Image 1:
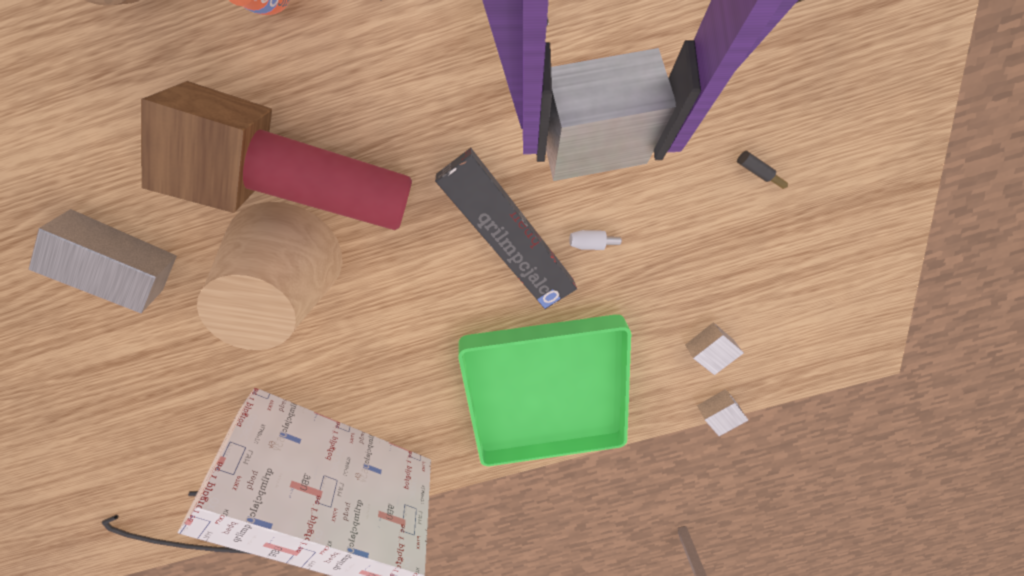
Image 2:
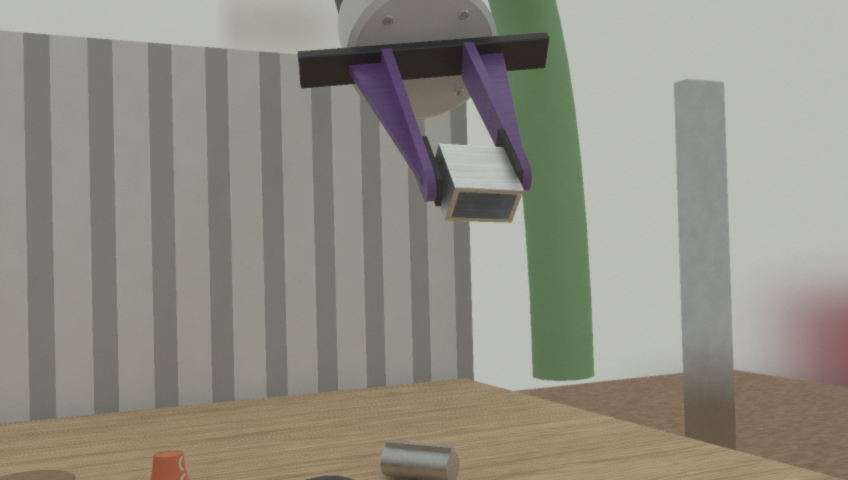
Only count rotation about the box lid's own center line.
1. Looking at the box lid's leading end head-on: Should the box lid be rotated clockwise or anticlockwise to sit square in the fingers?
anticlockwise
